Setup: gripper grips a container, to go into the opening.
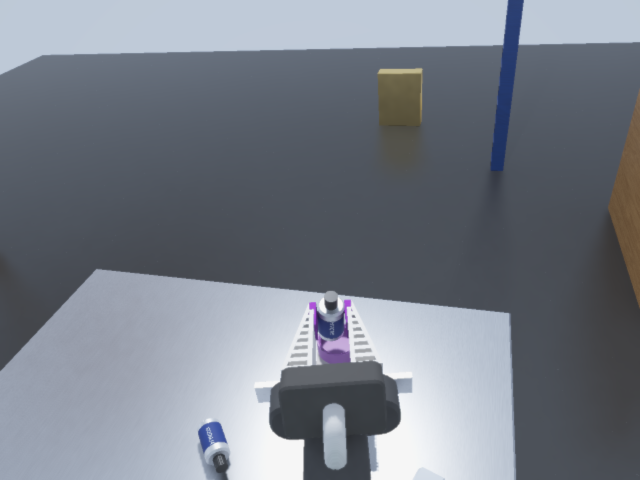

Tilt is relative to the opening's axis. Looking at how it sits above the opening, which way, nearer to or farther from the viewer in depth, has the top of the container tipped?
Toward the viewer
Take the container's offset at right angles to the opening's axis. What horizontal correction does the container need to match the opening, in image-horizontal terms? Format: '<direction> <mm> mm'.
right 5.9 mm
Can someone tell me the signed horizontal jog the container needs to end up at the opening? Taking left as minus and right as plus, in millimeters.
+5.9 mm
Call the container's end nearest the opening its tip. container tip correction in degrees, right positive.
4
